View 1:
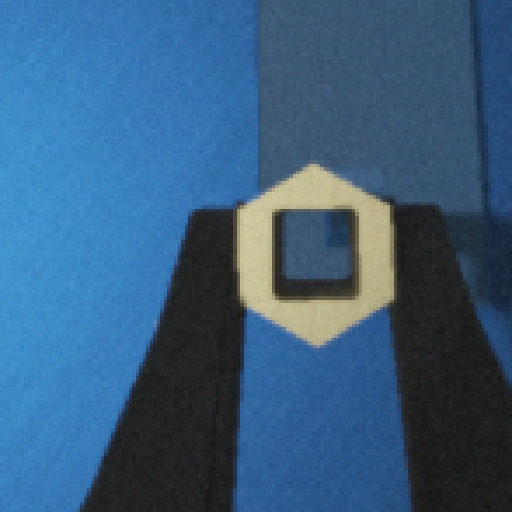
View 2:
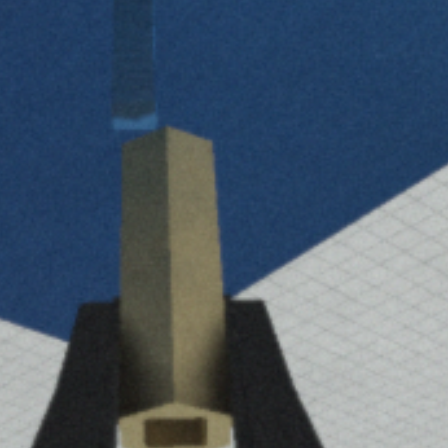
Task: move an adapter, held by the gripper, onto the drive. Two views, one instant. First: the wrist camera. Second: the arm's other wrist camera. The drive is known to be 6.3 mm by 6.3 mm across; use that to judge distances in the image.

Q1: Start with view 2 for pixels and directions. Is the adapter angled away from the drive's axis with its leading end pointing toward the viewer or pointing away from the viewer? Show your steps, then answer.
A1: If it were straight, the adapter would be seen about 53° from end-on
It's seen about 50° from end-on
Its rear end leans 53 - 50 = 3° toward the viewer, so its leading end points away from the viewer
So: Away

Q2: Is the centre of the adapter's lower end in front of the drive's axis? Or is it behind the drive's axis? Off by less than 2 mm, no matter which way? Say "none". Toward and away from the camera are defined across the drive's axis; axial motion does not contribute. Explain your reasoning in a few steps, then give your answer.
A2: Leading end at (167, 158), drive at (134, 115)
Gap along the axis ≈ 11.7 mm
Pushed straight on, it lands at (165, 91)
Its miss has a component of 24.6 px toward the viewer
Scale that way ≈ 4.51 px/mm
Offset = 24.6 / 4.51 = 5.5 mm
So: In front
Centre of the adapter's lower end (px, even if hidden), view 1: (316, 244)
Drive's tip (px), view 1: (356, 197)
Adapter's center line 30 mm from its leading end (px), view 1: (315, 251)
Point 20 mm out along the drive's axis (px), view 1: (362, 184)
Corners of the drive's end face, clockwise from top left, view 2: (110, 102), (155, 101), (156, 129), (113, 130)
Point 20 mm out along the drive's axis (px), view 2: (133, 234)
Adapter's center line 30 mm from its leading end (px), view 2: (173, 366)
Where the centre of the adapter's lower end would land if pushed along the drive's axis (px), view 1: (316, 248)

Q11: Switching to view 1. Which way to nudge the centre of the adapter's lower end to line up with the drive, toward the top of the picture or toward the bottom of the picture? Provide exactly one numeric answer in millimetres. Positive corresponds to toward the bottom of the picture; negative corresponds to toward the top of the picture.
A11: -5.4
